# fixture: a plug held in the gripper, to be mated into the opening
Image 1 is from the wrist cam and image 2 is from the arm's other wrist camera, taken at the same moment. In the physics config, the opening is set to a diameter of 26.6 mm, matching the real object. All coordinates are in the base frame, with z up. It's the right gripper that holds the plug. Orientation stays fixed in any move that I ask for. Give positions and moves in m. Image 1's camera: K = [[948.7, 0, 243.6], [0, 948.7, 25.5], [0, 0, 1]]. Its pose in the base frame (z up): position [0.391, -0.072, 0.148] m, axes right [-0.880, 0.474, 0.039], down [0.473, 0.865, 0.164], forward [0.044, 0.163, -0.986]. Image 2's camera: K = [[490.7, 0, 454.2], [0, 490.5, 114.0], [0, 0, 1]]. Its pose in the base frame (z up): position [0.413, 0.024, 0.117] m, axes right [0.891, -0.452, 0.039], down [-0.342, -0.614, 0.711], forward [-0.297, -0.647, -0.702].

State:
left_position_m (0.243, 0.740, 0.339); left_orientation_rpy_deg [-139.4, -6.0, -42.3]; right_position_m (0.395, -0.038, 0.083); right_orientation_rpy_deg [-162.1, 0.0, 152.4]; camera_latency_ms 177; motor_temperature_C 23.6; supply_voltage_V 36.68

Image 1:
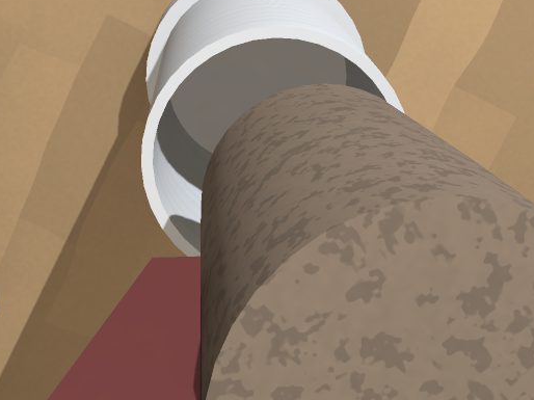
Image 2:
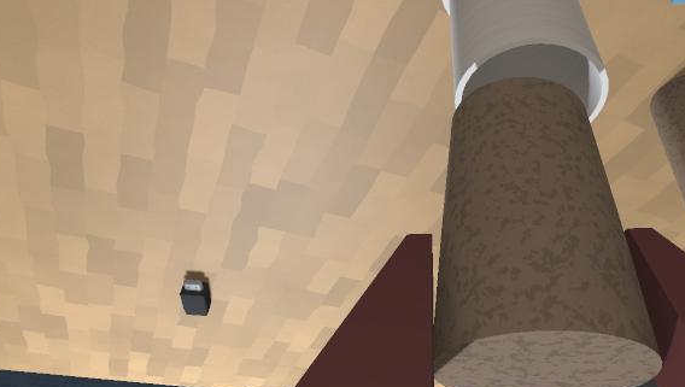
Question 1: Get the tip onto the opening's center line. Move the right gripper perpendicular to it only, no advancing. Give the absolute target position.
(0.397, -0.041, 0.083)
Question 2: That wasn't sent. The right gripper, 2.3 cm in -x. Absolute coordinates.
(0.372, -0.038, 0.083)
